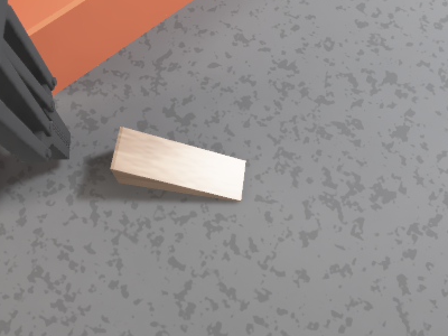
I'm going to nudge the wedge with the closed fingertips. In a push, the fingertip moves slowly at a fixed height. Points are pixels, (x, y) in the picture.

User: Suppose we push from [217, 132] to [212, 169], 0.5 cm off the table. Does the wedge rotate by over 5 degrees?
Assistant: Yes
